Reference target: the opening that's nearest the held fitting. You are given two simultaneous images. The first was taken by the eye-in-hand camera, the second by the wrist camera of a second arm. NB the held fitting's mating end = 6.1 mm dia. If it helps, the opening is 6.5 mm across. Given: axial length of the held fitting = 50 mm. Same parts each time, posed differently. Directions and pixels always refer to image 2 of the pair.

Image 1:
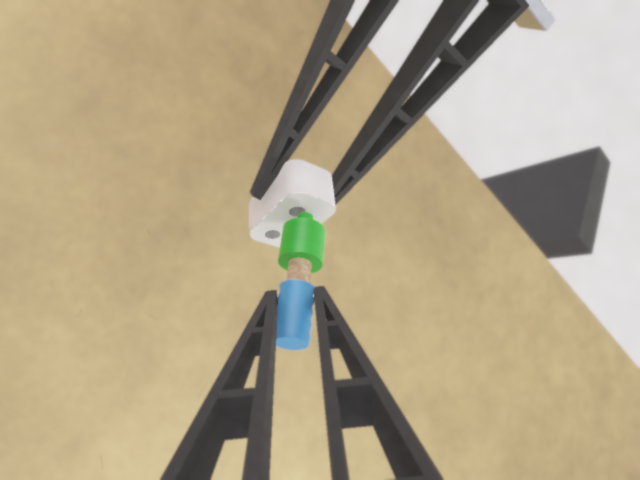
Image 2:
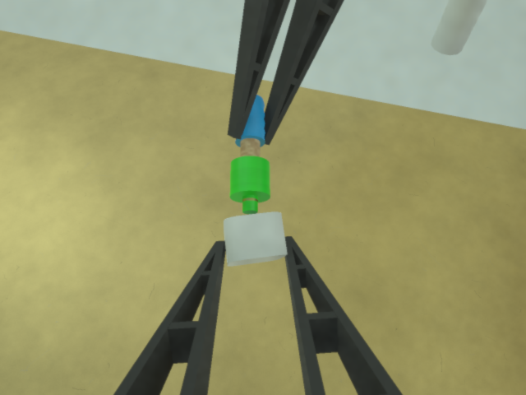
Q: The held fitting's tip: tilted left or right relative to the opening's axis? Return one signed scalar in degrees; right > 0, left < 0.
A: -7
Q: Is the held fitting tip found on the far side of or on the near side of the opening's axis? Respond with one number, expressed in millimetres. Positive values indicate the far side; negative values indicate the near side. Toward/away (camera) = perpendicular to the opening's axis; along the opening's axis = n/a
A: -2.0
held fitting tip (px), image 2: [250, 212]

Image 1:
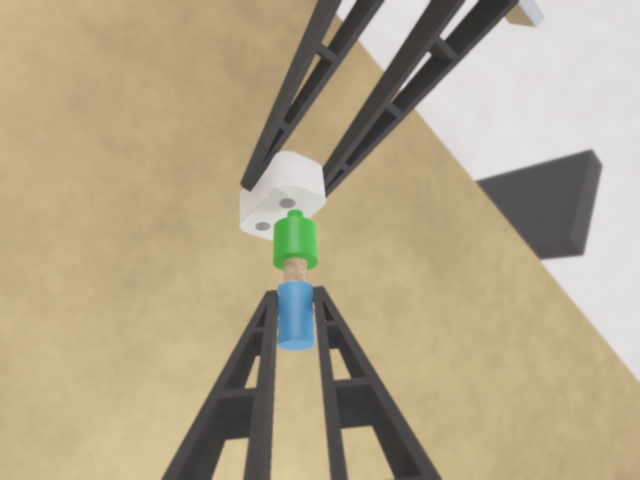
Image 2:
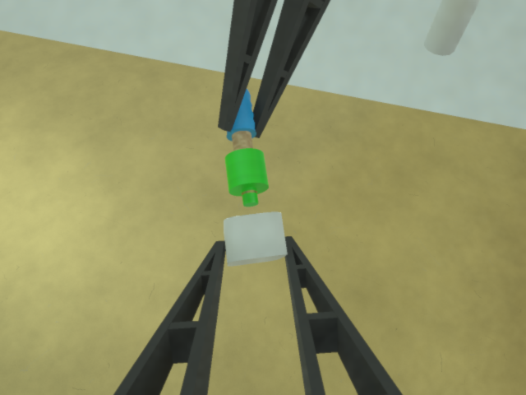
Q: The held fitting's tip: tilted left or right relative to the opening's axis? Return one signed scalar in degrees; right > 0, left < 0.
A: 0
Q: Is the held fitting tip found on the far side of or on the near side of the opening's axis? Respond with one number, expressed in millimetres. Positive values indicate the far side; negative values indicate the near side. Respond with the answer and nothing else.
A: -2.3
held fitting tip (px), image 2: [251, 204]

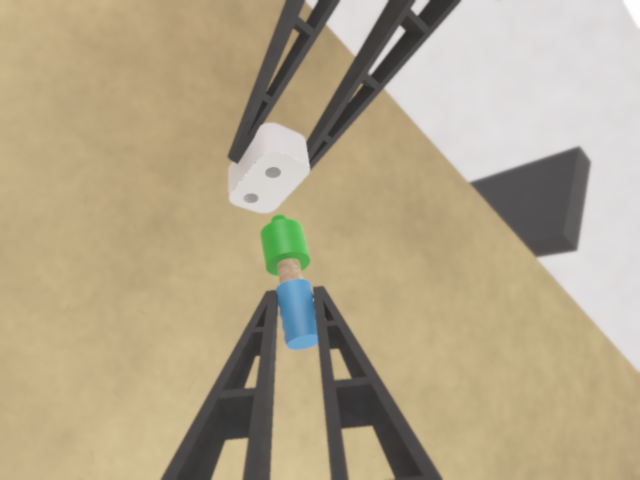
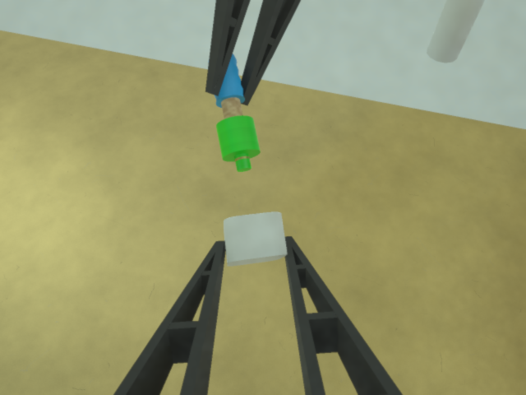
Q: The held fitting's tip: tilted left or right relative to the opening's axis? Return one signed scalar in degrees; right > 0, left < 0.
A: 4
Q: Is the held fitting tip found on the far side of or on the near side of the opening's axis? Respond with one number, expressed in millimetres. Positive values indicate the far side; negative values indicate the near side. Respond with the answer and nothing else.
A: 2.1
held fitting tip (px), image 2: [244, 169]
